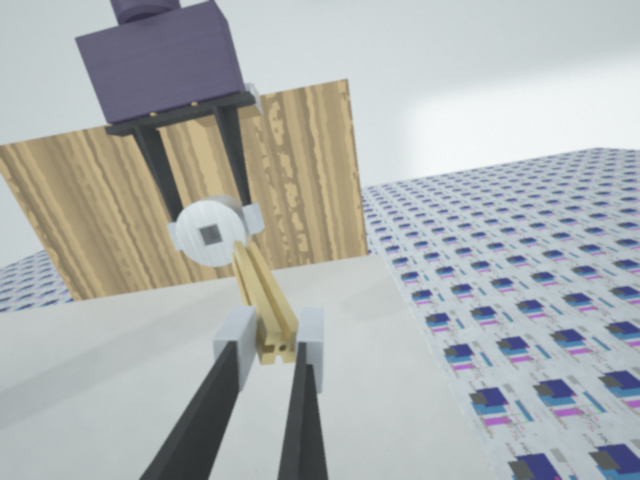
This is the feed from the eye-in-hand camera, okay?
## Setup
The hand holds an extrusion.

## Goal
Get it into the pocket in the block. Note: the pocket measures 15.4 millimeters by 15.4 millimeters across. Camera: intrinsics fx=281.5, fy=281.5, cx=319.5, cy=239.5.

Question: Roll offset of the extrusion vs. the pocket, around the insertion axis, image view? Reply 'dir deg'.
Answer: cw 28.1
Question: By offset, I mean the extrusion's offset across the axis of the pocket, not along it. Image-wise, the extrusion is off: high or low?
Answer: Low
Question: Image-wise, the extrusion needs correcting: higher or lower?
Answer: Higher
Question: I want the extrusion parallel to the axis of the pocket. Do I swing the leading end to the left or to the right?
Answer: right
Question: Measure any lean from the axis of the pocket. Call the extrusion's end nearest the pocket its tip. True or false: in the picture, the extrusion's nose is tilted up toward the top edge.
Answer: True
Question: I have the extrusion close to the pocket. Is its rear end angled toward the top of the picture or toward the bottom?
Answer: Bottom
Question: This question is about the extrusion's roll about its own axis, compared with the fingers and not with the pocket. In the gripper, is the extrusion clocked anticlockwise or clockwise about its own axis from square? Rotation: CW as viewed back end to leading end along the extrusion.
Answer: clockwise
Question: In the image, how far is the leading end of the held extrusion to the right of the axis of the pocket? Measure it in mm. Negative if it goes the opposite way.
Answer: 35.3
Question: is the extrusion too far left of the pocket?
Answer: no
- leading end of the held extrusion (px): (242,250)
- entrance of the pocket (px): (210,236)
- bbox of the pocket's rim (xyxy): [198, 225, 222, 246]
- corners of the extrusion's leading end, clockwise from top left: (234,240), (254,242), (251,261), (230,259)
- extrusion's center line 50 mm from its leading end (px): (255,281)
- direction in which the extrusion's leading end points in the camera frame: [-0.38, -0.32, 0.87]
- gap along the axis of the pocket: 31.8 mm
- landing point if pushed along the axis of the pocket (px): (252,237)
